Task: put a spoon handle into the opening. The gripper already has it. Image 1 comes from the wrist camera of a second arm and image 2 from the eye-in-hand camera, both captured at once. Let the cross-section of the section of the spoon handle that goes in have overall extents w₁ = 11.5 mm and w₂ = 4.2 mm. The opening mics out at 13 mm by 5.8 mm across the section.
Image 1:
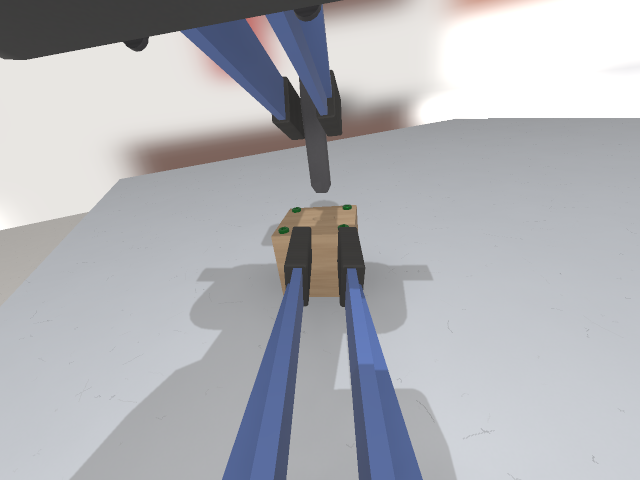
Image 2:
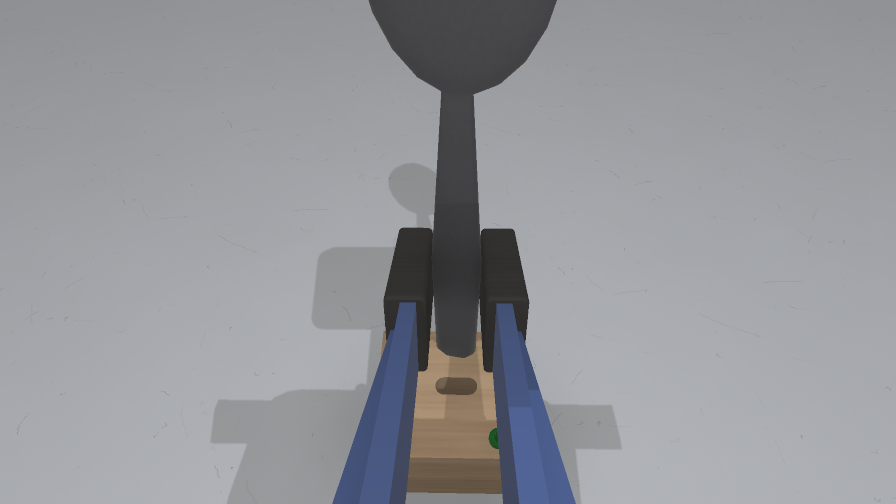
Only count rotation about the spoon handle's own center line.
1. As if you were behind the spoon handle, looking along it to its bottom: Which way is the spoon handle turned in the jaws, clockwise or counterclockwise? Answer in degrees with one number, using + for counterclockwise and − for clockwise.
-10
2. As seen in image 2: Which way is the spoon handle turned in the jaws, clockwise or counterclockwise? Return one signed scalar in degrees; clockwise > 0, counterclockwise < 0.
+10
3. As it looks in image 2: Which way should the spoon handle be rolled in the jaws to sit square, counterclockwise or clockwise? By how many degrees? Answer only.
10 degrees counterclockwise
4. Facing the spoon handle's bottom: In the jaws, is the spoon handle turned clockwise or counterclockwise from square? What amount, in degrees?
10 degrees counterclockwise
